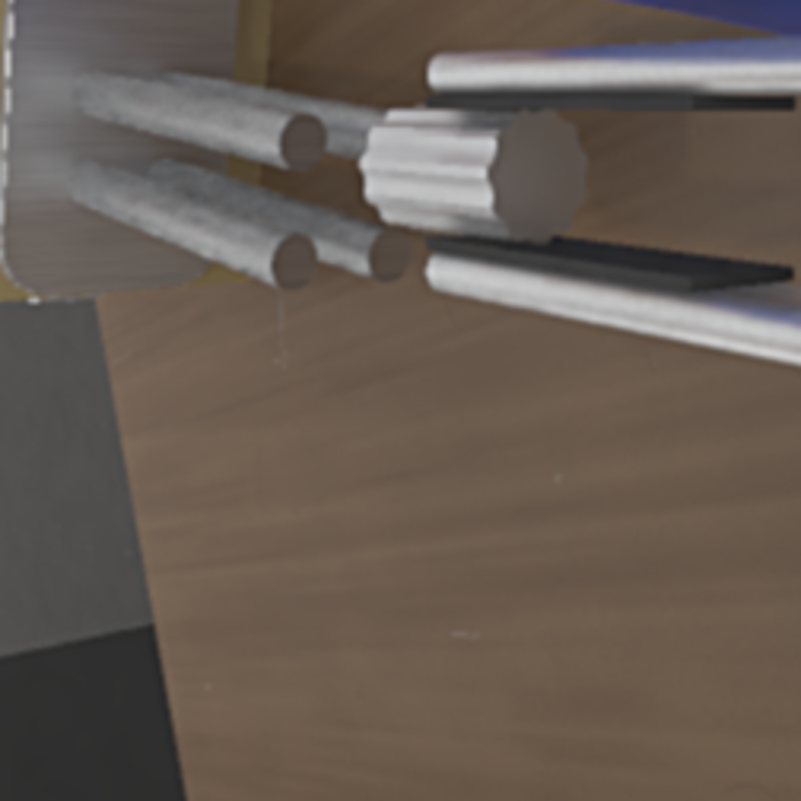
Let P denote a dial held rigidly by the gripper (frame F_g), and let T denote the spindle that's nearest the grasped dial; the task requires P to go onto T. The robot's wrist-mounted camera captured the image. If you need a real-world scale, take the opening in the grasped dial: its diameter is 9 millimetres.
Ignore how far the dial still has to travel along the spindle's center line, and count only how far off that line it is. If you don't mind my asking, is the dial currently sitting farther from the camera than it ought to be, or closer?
closer
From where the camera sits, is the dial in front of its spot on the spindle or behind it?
in front
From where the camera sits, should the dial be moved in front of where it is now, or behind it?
behind
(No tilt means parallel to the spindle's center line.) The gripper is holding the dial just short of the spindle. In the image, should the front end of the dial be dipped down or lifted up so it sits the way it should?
up
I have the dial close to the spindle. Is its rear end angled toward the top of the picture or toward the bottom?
Top
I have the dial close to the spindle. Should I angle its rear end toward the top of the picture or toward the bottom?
Bottom
